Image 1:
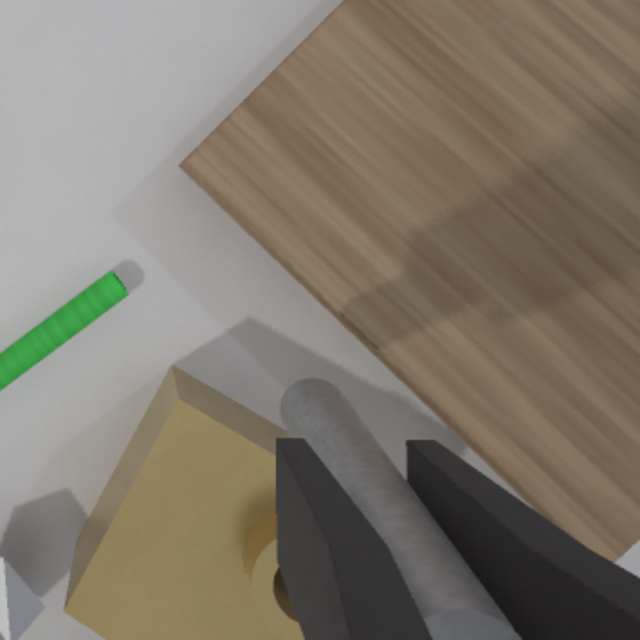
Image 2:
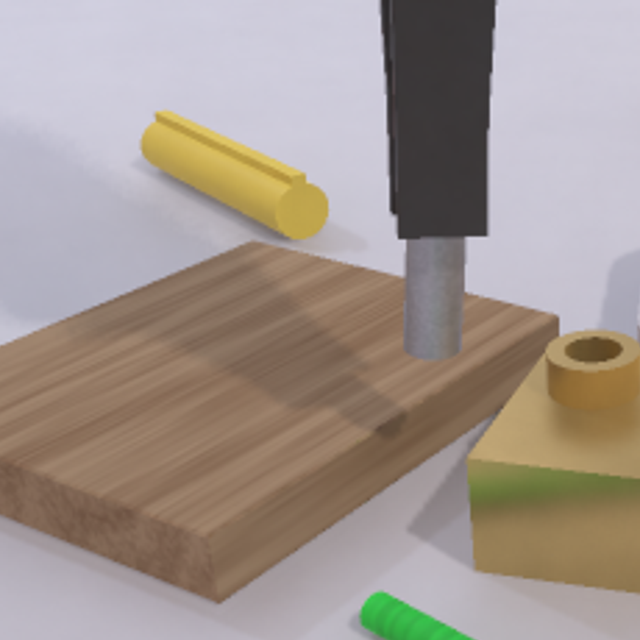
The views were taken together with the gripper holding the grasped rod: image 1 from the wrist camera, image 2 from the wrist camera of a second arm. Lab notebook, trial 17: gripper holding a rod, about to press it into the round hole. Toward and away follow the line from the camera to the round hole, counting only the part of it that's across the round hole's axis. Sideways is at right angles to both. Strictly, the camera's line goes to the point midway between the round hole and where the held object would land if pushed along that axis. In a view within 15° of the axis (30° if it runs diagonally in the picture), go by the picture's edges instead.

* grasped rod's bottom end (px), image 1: (313, 410)
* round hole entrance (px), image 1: (308, 589)
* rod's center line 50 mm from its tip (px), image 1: (434, 616)
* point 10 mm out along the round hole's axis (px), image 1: (323, 625)
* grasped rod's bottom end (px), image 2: (432, 347)
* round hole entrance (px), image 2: (593, 349)
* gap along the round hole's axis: 4.7 mm
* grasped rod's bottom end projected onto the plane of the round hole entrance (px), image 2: (433, 367)
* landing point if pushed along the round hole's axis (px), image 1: (307, 402)
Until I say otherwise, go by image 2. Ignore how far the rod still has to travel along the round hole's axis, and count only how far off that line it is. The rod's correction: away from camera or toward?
Away from the camera.
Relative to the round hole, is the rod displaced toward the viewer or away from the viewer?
Toward the viewer
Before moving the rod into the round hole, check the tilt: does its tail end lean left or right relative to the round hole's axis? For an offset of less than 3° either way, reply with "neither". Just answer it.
right
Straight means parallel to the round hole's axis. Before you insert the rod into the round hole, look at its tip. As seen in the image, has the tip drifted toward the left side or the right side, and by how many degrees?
The left side, 6 degrees
